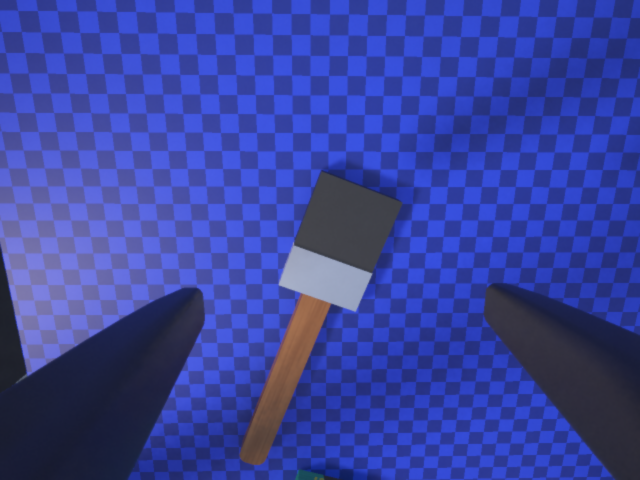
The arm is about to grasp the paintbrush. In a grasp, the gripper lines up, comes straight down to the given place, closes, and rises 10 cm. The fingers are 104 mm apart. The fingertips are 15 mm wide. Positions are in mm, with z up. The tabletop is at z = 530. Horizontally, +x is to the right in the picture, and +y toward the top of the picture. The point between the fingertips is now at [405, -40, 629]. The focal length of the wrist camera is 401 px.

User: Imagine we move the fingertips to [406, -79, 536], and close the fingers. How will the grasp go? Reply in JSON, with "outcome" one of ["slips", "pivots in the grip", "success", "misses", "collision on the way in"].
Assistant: {"outcome": "success"}

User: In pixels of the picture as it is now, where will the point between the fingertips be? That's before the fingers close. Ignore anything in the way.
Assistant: [333, 301]

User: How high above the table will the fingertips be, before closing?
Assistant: 6 mm

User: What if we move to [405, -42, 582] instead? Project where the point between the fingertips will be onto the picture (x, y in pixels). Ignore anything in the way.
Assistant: [337, 268]

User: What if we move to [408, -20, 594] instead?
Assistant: [346, 230]

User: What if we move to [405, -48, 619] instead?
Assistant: [343, 313]

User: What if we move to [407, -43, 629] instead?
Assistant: [351, 310]

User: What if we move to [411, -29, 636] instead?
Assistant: [365, 283]

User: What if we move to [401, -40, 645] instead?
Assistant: [336, 324]

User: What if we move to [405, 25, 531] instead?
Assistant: [332, 125]

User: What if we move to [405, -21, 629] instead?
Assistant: [346, 255]
